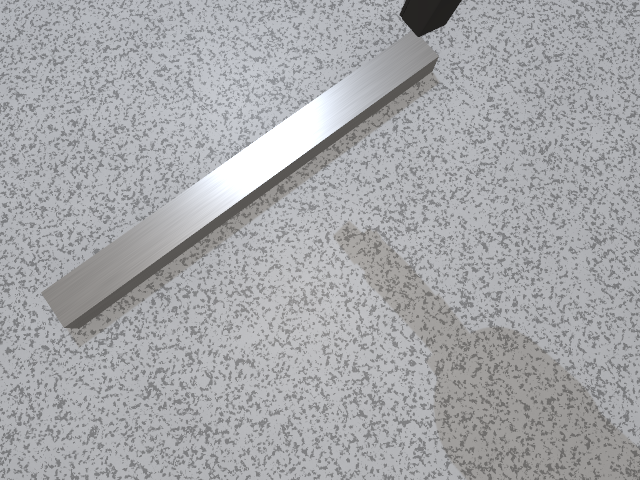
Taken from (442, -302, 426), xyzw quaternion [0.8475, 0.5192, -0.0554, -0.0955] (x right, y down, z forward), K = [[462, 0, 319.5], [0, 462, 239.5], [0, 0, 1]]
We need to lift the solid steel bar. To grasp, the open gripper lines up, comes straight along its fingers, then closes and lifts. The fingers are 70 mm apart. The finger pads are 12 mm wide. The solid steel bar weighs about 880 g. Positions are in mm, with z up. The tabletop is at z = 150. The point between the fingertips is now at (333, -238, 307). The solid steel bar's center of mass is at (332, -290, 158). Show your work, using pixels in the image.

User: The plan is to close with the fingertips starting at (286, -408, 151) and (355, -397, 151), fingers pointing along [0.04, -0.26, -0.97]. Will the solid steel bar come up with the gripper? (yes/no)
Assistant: Open fingertips: (52, 194) and (109, 285)
Their height above the table: 1 mm
Way in: a finger hits the solid steel bar at (113, 272).
Answer: no
